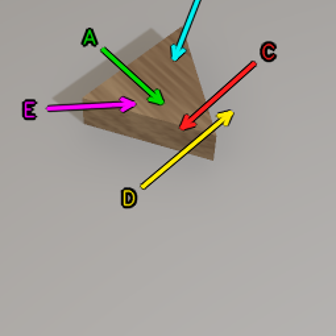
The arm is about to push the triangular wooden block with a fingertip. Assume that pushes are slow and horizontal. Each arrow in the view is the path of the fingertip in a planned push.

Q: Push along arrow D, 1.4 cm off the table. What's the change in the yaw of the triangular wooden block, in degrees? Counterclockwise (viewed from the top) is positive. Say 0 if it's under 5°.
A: 46
